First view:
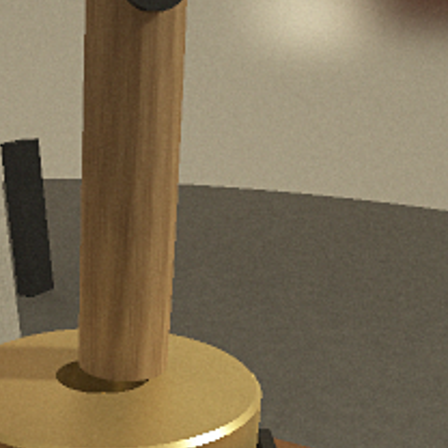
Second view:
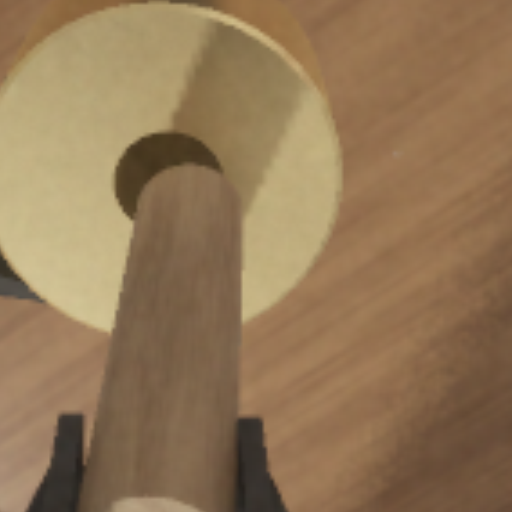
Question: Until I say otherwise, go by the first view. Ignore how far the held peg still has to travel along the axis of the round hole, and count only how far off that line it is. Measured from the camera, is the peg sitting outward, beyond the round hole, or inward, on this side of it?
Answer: Outward
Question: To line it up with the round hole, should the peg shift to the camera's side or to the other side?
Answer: the camera's side
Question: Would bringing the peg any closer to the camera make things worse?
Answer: No
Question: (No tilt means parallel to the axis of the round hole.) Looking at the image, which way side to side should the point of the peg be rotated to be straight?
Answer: Right
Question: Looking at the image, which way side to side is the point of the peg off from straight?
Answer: Left
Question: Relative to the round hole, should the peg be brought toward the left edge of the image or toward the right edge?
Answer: It should be brought toward the left edge.
